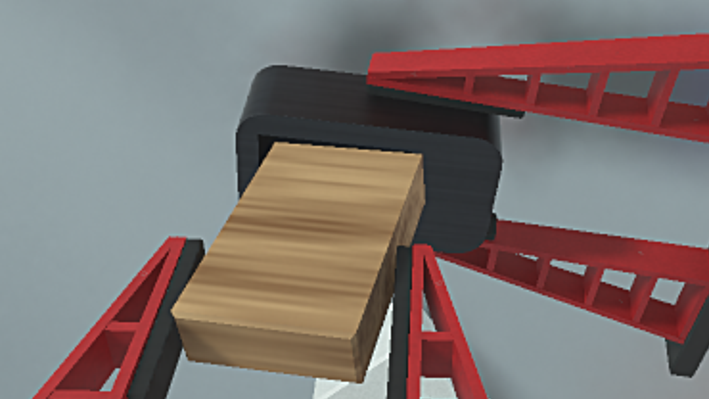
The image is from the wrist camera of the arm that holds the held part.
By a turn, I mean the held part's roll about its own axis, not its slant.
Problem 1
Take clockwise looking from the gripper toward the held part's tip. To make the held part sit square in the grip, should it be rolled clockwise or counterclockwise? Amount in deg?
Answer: Clockwise, 5°

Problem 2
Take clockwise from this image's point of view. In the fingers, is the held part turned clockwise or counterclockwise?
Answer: Counterclockwise
